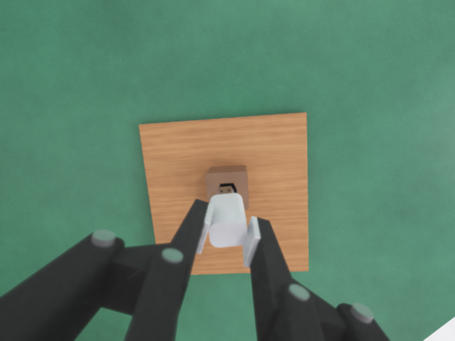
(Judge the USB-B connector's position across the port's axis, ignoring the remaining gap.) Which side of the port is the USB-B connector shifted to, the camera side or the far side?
The camera side, 1.6 mm.
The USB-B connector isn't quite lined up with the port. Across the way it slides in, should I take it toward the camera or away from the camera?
away
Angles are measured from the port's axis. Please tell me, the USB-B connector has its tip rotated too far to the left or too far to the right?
Too far to the left.
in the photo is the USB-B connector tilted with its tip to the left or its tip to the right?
left
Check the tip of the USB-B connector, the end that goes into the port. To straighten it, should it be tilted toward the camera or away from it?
Away from it
